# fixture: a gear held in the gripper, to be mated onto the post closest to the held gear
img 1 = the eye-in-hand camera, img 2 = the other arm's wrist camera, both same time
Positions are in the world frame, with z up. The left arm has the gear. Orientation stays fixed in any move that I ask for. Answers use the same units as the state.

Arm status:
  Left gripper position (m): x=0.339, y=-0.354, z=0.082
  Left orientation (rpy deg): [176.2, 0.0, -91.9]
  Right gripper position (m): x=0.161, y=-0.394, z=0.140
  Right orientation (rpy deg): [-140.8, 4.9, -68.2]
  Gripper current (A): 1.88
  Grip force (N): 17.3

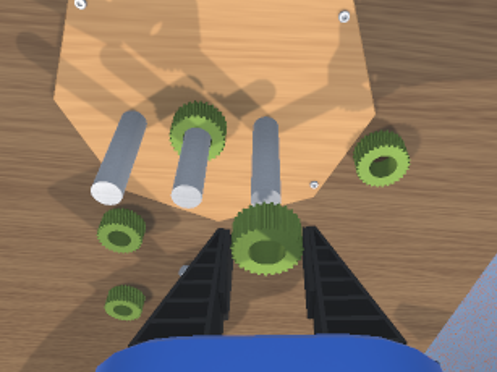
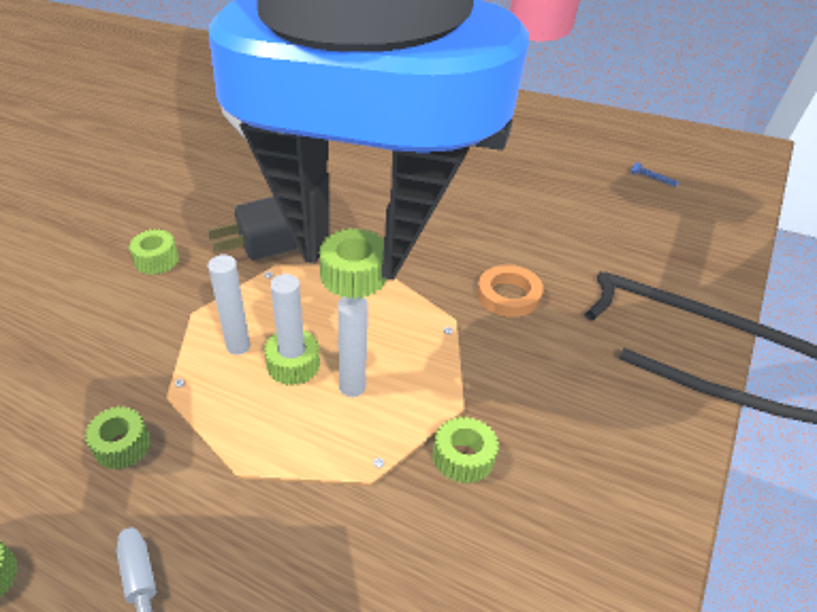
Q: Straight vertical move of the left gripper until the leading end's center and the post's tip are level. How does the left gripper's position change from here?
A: x=0.000, y=0.000, z=-0.016
